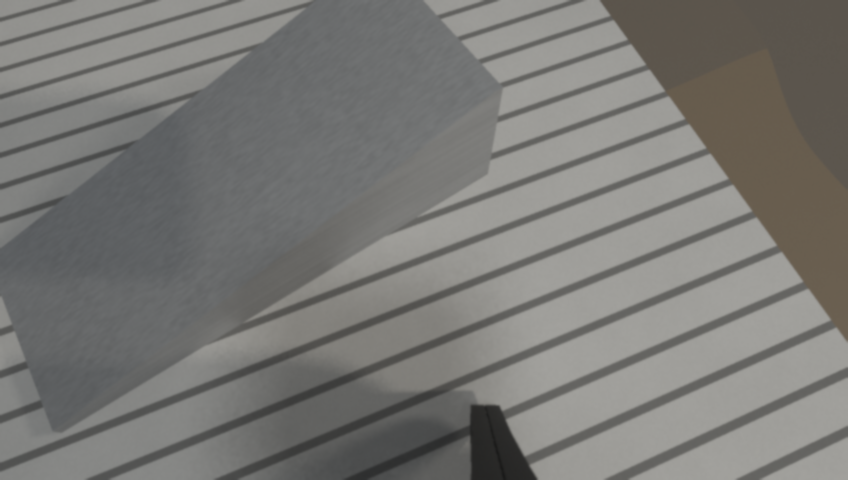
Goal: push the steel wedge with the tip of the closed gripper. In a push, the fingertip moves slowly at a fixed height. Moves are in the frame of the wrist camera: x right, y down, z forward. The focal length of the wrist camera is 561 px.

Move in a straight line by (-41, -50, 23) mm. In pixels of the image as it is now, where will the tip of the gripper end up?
(298, 172)

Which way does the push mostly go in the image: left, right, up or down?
up

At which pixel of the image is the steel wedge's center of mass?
(294, 162)

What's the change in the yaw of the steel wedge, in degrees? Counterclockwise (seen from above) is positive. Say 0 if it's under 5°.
0

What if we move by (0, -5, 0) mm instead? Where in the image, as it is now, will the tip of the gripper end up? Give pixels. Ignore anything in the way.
(484, 387)

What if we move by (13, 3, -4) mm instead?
(559, 440)
